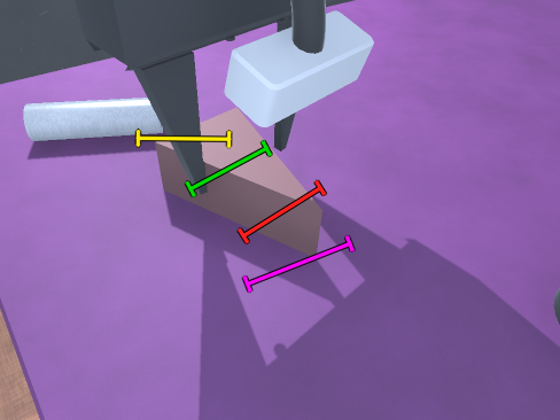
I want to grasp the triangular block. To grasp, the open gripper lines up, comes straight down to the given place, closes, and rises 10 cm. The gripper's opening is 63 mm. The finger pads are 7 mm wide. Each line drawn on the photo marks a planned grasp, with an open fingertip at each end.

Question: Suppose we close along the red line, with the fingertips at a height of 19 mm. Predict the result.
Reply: It's held firmly, and lifts cleanly.
